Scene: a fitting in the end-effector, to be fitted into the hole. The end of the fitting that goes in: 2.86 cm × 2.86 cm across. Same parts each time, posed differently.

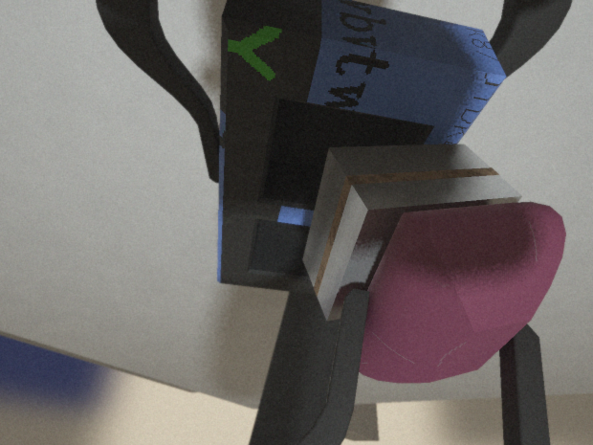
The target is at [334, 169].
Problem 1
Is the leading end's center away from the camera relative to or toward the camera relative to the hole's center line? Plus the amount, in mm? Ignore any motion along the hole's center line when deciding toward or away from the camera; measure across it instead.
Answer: 2.7 mm away

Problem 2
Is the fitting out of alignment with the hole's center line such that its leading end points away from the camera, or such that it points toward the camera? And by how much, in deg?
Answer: 6 deg away

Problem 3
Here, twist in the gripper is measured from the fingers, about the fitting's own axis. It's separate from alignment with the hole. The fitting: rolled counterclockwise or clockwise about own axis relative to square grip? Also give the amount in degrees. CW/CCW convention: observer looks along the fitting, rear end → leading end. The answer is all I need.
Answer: 7 deg clockwise

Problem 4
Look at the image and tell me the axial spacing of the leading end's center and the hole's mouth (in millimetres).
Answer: 7.9

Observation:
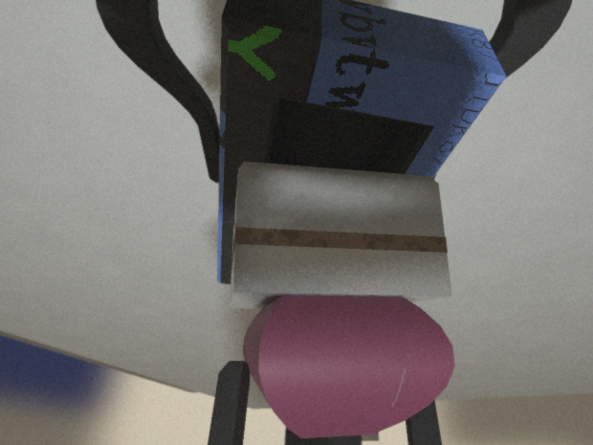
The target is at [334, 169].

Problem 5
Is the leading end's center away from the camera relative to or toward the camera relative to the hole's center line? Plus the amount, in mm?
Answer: 9.0 mm toward

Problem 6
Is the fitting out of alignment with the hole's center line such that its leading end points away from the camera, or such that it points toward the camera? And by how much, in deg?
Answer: 19 deg toward

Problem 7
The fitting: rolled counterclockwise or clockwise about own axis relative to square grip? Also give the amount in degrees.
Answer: 20 deg clockwise

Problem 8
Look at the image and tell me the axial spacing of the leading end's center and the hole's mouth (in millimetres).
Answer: 16.8

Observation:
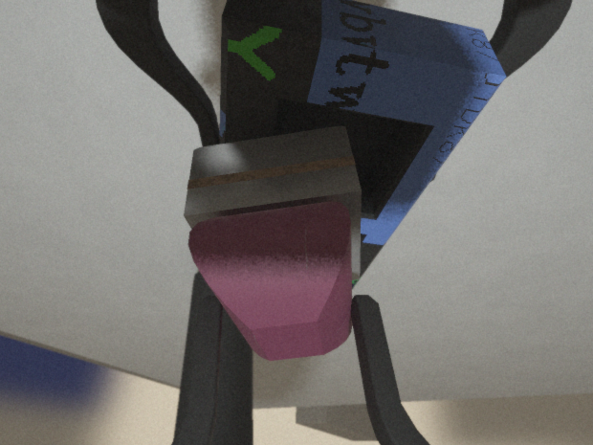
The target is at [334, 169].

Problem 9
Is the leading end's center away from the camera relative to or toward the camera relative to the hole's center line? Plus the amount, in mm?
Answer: 1.2 mm away

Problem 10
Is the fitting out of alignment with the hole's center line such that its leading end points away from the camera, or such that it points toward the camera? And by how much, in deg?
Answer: 2 deg away

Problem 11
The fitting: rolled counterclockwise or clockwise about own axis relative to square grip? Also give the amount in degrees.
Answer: 14 deg counterclockwise

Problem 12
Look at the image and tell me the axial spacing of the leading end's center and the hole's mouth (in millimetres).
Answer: 4.3

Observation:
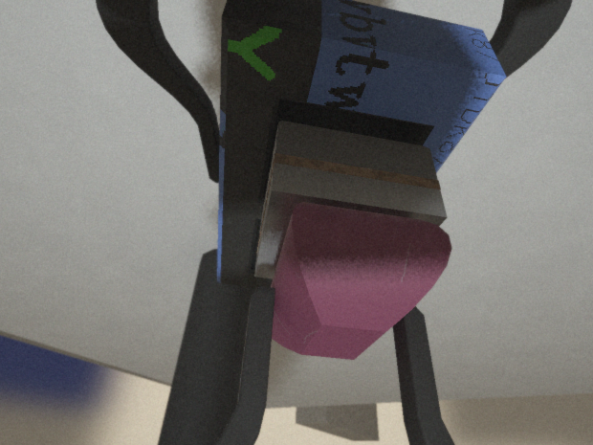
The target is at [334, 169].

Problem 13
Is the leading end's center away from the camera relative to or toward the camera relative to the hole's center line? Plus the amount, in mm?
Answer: 0.0 mm

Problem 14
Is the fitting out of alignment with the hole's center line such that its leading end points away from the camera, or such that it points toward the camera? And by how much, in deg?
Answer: 0 deg

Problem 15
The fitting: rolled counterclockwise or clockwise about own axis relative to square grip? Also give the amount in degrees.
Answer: 0 deg

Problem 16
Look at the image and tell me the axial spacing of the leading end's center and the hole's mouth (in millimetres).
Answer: 3.9

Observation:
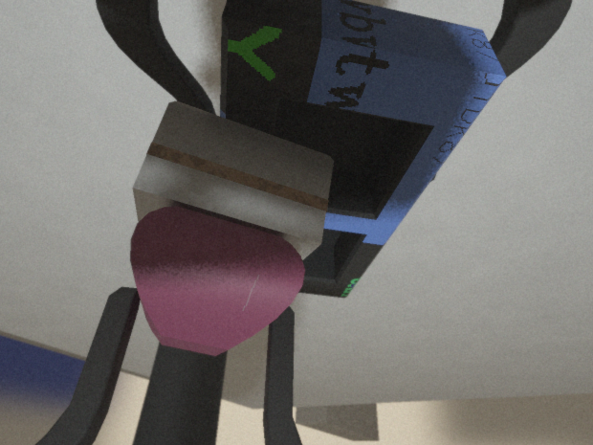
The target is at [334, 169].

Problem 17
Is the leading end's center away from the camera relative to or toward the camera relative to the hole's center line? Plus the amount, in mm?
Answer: 3.7 mm toward

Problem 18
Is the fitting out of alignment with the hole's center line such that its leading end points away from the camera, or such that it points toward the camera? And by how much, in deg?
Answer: 10 deg toward

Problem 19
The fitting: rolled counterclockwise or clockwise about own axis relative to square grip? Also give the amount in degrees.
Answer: 8 deg clockwise

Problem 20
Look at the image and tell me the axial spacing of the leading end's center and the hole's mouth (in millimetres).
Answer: 5.8
